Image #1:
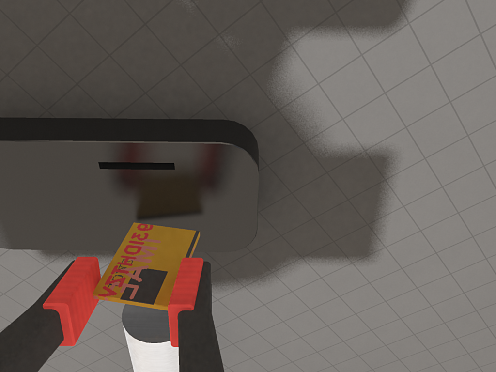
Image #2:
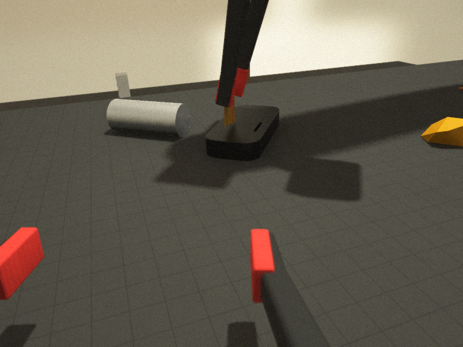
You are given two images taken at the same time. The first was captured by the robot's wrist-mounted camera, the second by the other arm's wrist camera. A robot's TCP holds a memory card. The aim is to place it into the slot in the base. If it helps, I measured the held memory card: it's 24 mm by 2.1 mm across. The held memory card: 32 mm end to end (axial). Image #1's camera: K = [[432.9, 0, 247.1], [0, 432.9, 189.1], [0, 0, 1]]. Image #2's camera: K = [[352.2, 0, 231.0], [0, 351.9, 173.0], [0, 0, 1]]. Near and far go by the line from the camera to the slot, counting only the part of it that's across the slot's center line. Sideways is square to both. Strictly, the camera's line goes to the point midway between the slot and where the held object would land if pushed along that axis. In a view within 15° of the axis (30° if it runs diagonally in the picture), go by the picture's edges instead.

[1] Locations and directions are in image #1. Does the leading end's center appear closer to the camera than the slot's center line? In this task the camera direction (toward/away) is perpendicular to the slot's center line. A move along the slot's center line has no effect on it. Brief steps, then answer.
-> Image #1: leading end at (166, 228), slot at (136, 165)
Image #2: leading end at (229, 123), slot at (258, 126)
Let g be the gap along the axis, d the offset away from image #1's camera, and s the offset to the right in image #1
s ≈ 15.7 mm
In image #1 it looks 16.5 mm out along the axis: 0.59 g + 0.8 d - 0.07 s = 16.5
In image #2 it looks 2.7 mm out along the axis: 0.94 g + 0.19 d - 0.28 s = 2.7
Solving: g = 3.6 mm, d = 19.3 mm
So: No
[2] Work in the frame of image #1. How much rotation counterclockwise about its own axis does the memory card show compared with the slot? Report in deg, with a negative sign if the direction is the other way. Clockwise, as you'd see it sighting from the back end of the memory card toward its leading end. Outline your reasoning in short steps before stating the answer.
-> Across its leading end, its midline runs from (134, 224) to (200, 232)
Matched to the slot, that would run from (134, 224) to (200, 233)
So it's rolled about 0°
So: 0
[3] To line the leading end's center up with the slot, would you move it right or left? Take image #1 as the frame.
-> Left
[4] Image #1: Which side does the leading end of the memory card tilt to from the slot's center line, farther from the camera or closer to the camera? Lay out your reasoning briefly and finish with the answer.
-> If it were straight, the memory card would be seen about 43° from end-on
It's seen about 48° from end-on
Its back end leans 48 - 43 = 5° farther from the camera, so its leading end points closer to the camera
So: Closer
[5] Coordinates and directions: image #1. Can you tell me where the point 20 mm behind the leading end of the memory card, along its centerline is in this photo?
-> (145, 271)
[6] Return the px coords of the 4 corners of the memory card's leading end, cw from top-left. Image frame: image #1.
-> (134, 222), (199, 230), (200, 235), (135, 226)
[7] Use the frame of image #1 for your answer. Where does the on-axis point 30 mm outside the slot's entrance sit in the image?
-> (111, 227)
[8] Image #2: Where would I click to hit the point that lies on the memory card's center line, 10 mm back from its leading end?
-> (229, 112)
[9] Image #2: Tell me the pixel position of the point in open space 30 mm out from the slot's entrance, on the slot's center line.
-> (258, 93)
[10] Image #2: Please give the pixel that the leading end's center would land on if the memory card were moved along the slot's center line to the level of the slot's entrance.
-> (229, 127)
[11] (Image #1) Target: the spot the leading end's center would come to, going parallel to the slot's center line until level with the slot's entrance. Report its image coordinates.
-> (168, 222)
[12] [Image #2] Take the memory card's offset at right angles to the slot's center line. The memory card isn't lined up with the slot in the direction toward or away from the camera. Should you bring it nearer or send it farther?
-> Farther
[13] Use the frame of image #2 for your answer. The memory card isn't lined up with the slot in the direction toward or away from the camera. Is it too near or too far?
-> Too near
